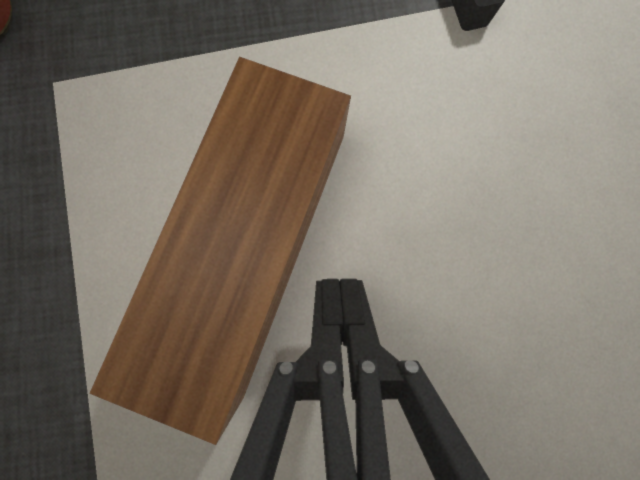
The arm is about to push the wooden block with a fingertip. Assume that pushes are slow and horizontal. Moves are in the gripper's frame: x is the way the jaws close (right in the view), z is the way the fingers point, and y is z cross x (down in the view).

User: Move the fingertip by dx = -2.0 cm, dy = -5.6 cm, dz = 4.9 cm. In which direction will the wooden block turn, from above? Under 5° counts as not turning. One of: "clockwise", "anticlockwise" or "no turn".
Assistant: anticlockwise

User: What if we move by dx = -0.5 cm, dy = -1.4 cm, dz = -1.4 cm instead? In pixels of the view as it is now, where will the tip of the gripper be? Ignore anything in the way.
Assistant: [330, 290]

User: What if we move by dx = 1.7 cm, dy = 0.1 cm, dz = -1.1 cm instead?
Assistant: [375, 308]

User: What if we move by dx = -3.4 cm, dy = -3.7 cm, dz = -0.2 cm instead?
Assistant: [262, 233]

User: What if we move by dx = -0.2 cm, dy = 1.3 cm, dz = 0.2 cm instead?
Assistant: [333, 305]
